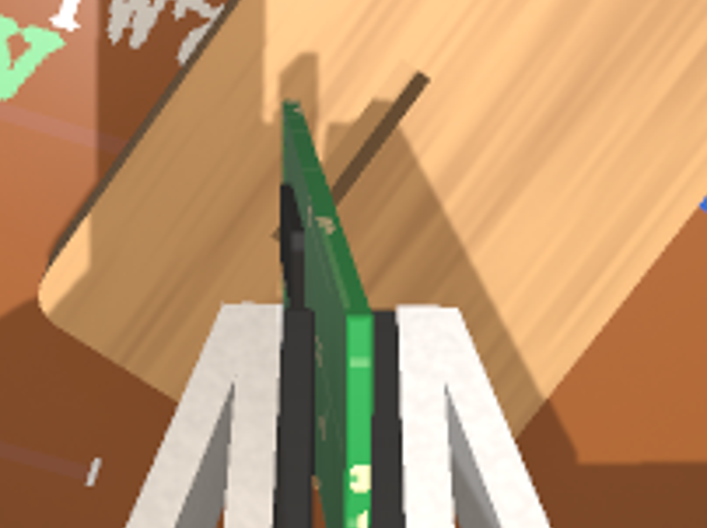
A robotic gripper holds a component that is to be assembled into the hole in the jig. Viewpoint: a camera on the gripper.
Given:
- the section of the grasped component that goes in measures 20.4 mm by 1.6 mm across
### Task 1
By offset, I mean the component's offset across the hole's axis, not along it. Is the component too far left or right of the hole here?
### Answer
left
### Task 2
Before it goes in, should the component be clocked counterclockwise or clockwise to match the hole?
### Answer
clockwise
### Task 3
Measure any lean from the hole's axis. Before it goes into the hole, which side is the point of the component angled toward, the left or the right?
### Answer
It's angled toward the left.
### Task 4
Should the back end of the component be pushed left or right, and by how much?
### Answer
Left, 4.1°
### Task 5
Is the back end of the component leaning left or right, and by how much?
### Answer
Right, 4.1°
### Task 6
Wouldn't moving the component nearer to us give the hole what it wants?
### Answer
Yes
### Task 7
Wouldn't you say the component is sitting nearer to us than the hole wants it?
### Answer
No
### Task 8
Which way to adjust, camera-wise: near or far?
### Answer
Near.
